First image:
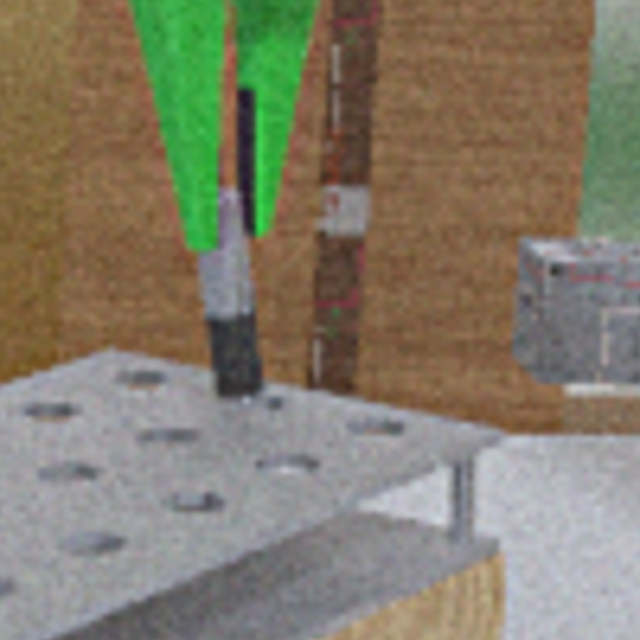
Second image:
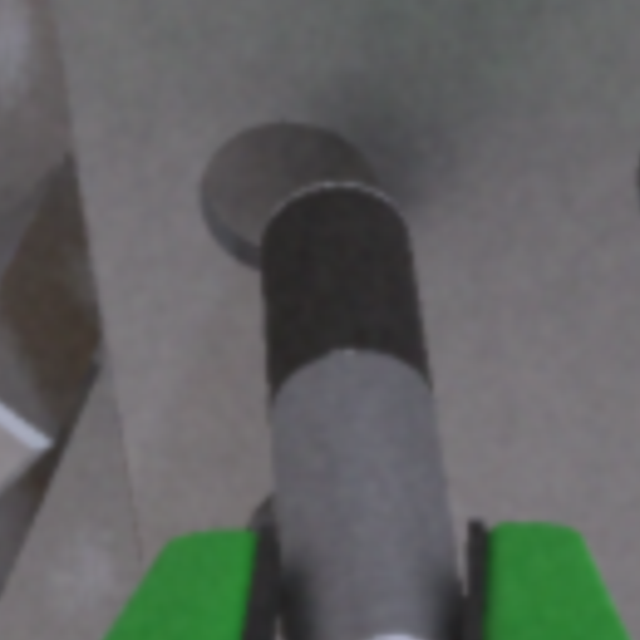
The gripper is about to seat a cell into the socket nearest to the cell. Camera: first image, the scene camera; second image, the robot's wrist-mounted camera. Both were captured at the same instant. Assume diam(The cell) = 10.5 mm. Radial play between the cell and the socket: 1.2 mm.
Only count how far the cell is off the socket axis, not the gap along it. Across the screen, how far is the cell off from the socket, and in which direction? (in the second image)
3.5 mm to the right

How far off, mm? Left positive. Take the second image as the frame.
-3.5 mm

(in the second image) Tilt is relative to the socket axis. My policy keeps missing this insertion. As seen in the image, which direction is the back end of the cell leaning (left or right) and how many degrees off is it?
Right, 8 degrees

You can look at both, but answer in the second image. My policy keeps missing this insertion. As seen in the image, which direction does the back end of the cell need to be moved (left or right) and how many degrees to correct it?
Left, 8 degrees

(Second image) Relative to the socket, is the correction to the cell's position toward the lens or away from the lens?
Toward the lens

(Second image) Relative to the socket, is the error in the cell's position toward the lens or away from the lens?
Away from the lens
